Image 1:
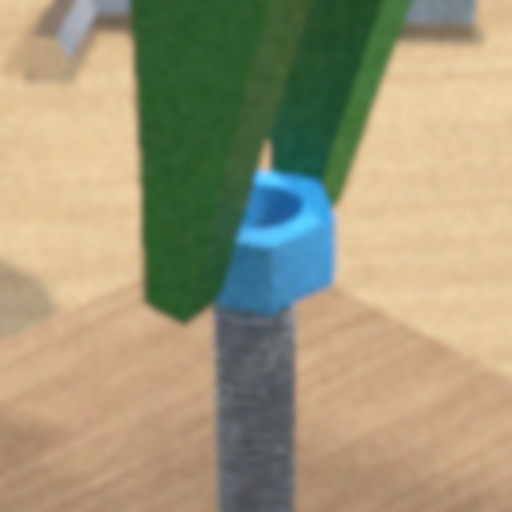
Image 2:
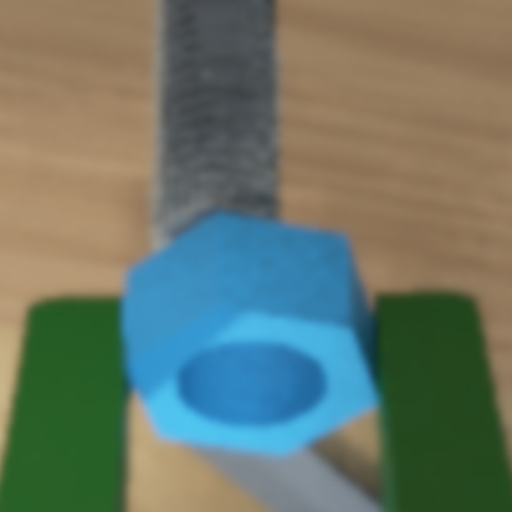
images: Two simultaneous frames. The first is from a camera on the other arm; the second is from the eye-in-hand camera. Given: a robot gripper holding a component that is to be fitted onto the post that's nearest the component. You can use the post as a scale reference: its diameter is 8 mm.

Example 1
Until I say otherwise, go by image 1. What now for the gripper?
Shift the component 2 mm to the far side. Then push it straight on.
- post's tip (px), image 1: (254, 300)
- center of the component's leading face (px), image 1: (255, 274)
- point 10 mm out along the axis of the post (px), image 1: (253, 203)
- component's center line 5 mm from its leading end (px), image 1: (254, 224)
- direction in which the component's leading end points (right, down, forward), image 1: [0.06, 0.79, 0.61]
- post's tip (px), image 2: (216, 247)
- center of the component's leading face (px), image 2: (250, 288)
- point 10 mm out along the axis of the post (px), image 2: (216, 386)
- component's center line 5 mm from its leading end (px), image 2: (251, 358)
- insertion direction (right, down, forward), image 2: [0.00, -0.81, 0.58]
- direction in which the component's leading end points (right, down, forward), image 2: [0.00, -0.81, 0.58]
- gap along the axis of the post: 4 mm
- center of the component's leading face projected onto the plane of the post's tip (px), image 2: (249, 231)
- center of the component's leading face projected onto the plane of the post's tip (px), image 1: (255, 314)
